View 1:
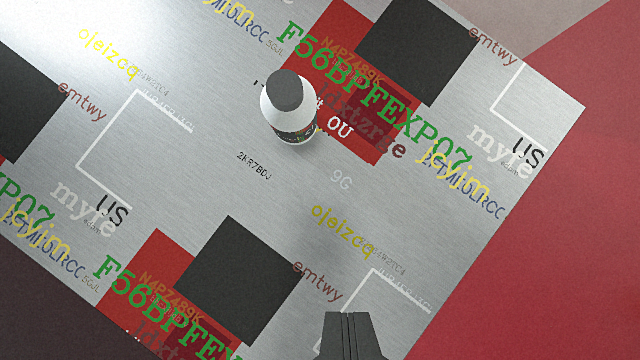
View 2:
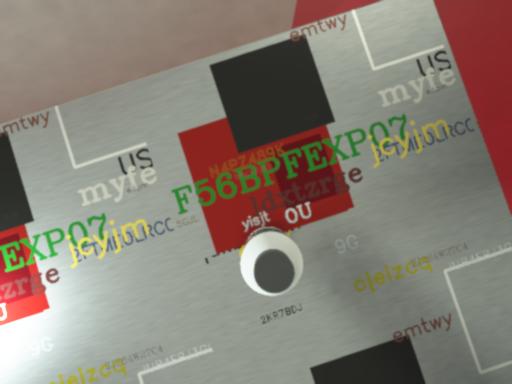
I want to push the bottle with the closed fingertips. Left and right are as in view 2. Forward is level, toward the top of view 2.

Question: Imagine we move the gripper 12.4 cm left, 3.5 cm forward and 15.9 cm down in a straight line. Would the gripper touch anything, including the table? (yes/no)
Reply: yes
